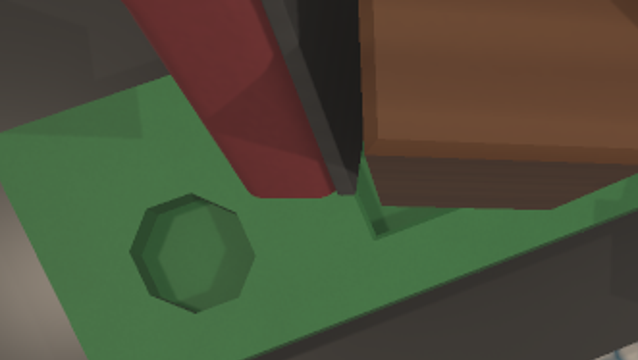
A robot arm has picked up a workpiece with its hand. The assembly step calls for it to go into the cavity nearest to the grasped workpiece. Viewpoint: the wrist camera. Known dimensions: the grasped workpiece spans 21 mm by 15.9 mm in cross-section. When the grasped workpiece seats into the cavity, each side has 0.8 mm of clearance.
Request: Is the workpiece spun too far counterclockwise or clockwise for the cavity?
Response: Clockwise

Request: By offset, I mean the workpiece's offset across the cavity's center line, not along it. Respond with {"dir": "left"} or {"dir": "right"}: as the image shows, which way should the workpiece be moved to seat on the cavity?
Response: {"dir": "left"}

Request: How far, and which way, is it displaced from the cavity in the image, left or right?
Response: 7.4 mm right

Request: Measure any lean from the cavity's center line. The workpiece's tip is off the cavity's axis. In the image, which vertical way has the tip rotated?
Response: Up

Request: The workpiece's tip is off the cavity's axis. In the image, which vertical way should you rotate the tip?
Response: Down

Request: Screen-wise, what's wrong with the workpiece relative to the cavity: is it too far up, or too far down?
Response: It's too far down on the screen.

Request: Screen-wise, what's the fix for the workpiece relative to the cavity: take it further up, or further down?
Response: Take it further up on the screen.
